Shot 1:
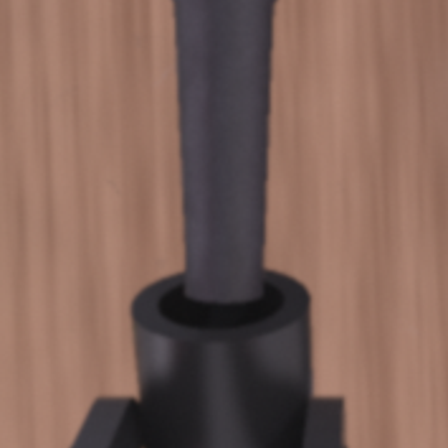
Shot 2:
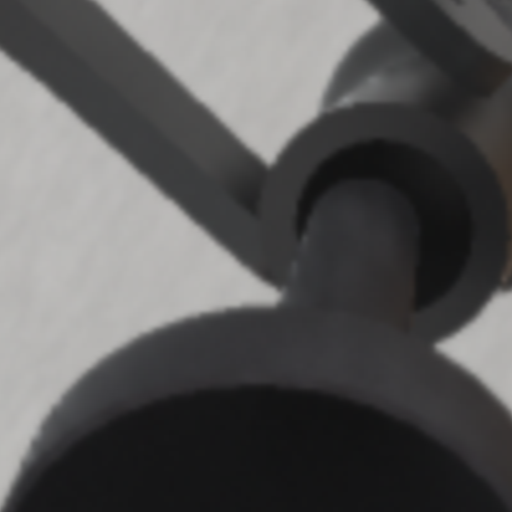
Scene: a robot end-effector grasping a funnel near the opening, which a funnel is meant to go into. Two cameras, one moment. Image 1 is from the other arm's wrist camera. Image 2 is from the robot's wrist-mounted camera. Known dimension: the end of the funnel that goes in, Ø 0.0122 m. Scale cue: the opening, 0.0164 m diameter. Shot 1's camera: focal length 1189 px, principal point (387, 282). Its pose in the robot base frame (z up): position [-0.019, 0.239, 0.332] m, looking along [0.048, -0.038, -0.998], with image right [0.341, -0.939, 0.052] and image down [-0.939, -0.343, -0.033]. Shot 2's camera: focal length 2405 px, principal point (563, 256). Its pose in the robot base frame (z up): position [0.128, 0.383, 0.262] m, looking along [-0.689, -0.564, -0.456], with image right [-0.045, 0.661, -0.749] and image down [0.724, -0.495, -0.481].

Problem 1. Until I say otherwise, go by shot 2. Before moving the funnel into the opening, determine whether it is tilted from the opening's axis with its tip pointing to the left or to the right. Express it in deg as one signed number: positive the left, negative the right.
8
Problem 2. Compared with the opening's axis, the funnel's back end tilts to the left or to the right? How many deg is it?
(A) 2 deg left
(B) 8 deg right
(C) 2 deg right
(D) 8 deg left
B
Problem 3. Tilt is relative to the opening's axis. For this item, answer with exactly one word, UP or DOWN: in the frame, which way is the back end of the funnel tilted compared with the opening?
DOWN
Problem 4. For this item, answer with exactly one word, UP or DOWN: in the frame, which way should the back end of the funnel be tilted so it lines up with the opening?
UP
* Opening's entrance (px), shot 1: (221, 301)
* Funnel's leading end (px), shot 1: (225, 293)
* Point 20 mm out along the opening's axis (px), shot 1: (212, 152)
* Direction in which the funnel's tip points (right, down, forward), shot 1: [-0.03, 0.98, 0.21]
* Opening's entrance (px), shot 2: (383, 228)
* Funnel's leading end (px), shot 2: (364, 229)
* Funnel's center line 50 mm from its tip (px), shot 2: (302, 499)
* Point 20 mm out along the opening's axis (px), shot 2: (329, 282)
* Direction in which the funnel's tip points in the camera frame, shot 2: [0.01, -0.39, 0.92]
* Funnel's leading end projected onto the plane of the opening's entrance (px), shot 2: (368, 224)
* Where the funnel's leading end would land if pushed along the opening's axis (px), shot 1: (225, 305)
